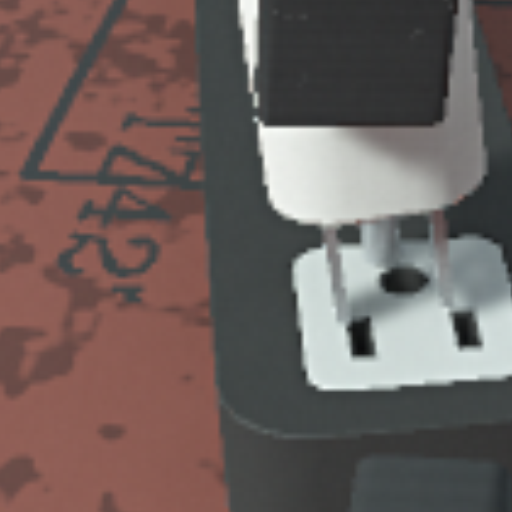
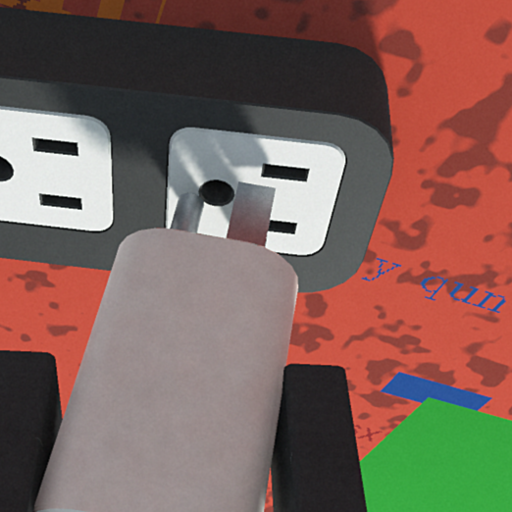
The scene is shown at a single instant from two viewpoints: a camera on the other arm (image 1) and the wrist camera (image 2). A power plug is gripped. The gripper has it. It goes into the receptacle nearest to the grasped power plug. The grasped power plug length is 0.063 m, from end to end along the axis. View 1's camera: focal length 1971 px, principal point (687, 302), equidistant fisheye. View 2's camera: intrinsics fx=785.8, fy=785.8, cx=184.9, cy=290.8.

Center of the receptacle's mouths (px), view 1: (408, 308)
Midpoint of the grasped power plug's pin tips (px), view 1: (388, 283)
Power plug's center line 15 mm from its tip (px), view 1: (374, 176)
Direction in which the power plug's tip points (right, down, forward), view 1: [0.04, 0.84, 0.54]
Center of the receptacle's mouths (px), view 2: (250, 197)
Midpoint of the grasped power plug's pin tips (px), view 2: (224, 206)
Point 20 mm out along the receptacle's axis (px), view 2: (242, 283)
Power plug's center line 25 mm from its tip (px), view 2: (196, 323)
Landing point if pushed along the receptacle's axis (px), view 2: (225, 202)
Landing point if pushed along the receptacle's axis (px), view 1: (389, 289)
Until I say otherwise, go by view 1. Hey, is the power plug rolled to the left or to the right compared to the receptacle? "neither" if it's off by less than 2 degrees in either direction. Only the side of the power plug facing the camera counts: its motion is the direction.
neither
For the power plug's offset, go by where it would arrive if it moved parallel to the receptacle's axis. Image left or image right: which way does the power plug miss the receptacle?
Image left
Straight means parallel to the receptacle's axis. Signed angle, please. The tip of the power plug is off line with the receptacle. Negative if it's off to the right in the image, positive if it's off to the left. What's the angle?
-6°
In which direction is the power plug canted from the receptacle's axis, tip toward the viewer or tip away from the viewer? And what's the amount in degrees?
5 degrees toward
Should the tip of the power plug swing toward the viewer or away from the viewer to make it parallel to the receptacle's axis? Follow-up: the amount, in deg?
5 degrees away
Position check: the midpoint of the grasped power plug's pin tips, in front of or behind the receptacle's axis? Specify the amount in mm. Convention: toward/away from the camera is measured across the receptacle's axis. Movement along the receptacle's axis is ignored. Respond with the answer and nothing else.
4 mm behind
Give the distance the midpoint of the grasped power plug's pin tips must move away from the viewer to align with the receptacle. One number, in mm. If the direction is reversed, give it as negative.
-4
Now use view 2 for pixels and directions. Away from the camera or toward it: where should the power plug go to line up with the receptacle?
Toward it
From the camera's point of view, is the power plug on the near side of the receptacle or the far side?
The far side.
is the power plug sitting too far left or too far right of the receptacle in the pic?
too far left
